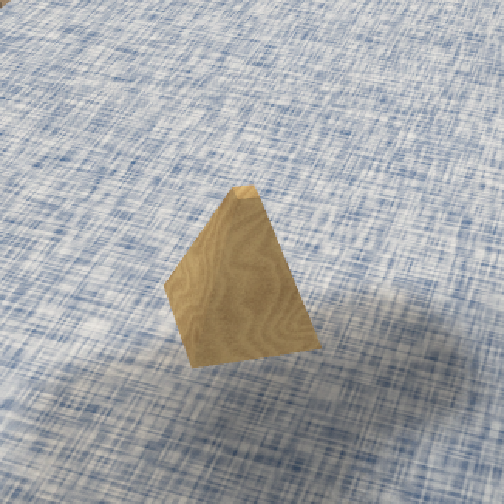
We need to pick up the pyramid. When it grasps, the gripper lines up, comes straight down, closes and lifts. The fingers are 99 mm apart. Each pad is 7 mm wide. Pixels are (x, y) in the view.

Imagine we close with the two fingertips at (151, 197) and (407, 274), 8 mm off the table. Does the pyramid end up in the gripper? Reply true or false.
false
